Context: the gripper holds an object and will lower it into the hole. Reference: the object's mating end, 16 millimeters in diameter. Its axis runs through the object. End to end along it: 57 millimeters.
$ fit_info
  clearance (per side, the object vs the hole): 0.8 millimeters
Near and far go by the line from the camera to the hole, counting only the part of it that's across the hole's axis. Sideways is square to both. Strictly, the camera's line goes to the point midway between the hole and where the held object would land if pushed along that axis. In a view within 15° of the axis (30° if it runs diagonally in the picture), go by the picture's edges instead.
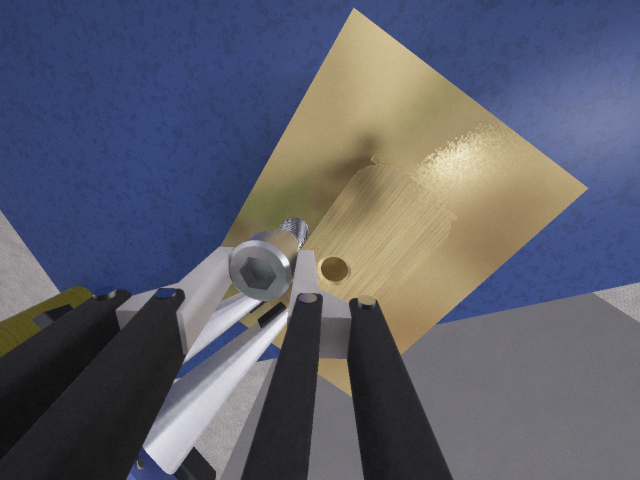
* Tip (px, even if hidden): (295, 230)
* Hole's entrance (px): (334, 270)
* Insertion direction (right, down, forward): [0.17, -0.32, 0.93]
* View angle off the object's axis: 21.6°
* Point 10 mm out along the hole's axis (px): (332, 277)
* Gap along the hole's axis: 10.7 mm
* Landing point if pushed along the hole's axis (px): (300, 225)
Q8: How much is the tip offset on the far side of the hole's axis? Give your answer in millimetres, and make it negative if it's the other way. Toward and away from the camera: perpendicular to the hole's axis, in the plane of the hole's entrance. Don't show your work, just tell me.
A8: -17.1
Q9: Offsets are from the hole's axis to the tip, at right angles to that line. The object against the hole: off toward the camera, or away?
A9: toward the camera
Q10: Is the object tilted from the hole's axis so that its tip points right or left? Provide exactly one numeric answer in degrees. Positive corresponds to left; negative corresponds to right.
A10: 0.4
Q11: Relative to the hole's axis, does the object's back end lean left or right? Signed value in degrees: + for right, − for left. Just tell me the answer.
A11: 0.4
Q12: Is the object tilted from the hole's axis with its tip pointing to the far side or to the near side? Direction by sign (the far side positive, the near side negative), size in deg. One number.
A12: 1.0
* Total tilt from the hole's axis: 1.1°
